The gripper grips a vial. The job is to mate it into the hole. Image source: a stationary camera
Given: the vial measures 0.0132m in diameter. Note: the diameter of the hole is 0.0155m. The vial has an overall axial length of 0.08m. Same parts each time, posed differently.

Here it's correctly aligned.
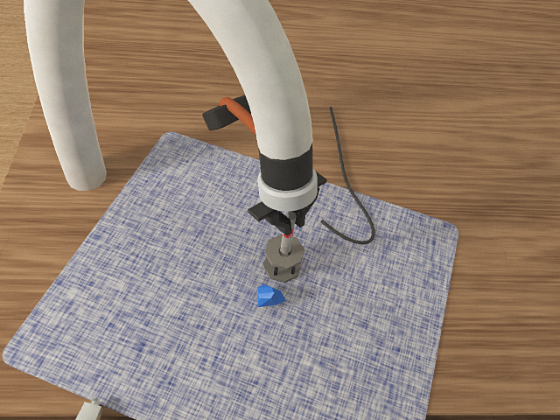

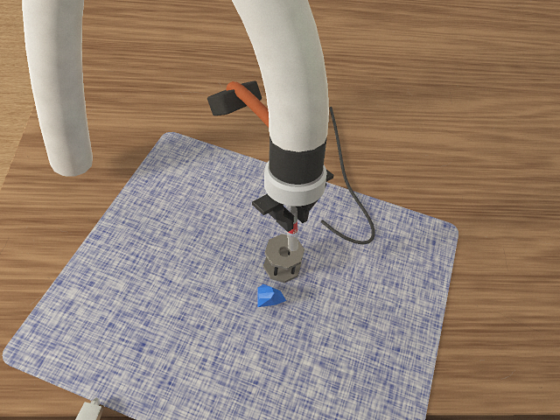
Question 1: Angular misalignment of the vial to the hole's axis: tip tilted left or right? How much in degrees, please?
Right, 7°
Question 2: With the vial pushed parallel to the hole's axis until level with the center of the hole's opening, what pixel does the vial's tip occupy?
x=291, y=258

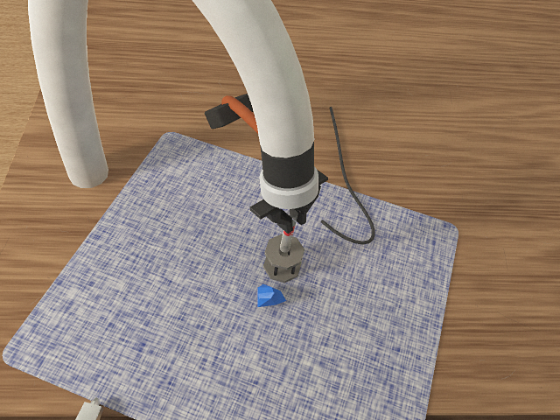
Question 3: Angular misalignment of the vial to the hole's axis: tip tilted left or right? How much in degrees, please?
Left, 2°
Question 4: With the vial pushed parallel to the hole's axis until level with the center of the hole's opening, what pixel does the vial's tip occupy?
x=284, y=249

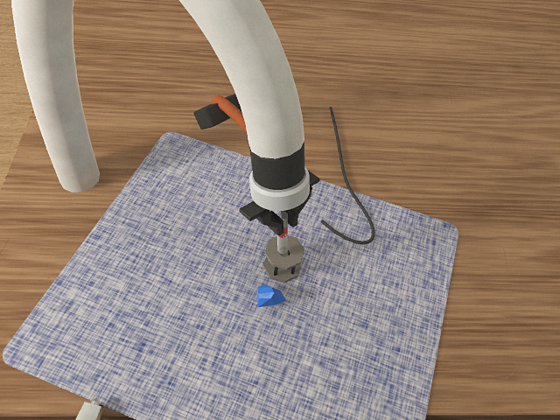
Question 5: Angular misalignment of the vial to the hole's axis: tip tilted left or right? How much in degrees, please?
Right, 5°
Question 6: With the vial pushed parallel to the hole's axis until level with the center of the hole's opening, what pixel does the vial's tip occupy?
x=282, y=253

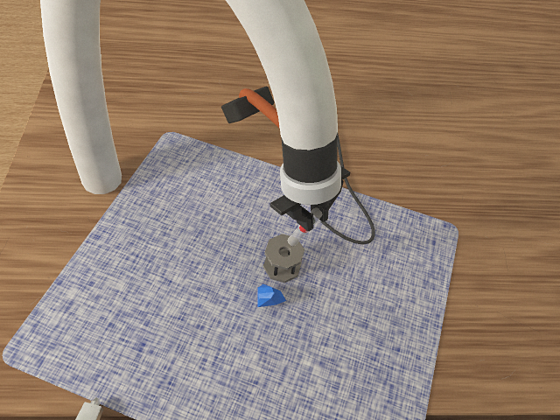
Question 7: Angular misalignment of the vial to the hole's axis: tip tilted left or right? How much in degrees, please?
Left, 17°
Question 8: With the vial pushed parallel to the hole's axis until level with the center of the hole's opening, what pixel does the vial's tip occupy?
x=289, y=253

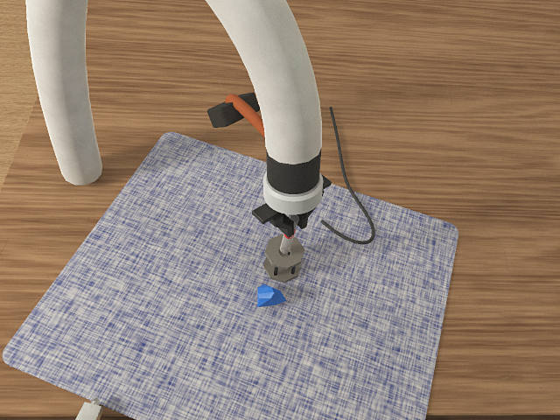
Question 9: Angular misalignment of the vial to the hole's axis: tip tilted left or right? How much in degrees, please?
Left, 3°
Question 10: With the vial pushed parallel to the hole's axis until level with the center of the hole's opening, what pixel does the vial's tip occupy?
x=284, y=252

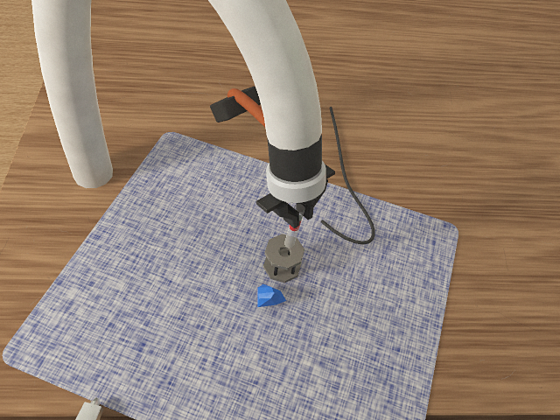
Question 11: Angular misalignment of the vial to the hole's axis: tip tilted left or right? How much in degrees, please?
Left, 4°
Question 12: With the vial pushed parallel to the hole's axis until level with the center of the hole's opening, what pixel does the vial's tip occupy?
x=288, y=249
